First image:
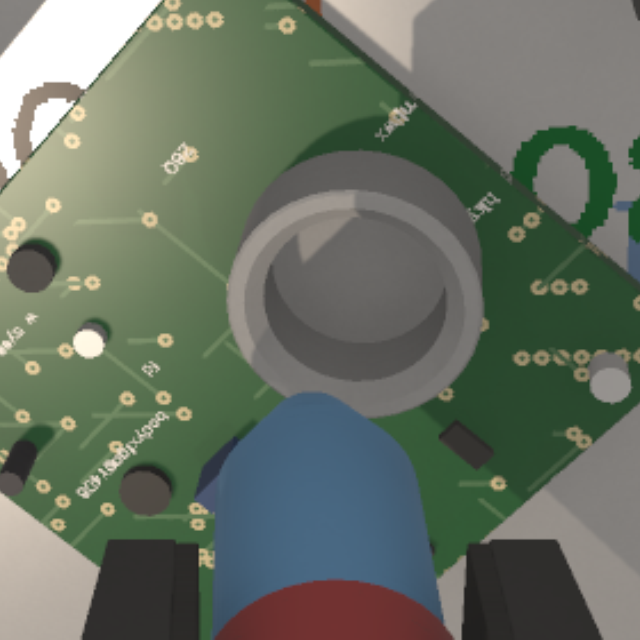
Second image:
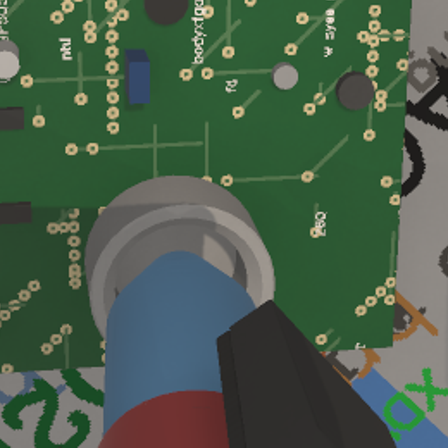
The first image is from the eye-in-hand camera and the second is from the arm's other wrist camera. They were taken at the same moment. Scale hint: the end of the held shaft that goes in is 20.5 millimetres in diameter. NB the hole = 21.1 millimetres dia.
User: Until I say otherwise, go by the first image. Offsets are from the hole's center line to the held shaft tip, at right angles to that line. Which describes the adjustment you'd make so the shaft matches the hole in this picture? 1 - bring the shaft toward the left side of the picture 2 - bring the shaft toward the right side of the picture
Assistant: 2
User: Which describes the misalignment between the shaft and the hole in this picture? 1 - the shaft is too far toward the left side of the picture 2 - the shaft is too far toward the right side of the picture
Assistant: 1
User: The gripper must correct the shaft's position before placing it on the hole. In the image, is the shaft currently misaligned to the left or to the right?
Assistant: To the left
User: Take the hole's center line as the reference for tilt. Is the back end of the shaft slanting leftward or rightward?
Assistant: It slants rightward.
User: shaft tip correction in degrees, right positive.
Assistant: 8
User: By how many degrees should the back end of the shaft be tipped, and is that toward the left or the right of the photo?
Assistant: 8°, toward the left.
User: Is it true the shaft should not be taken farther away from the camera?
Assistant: Yes
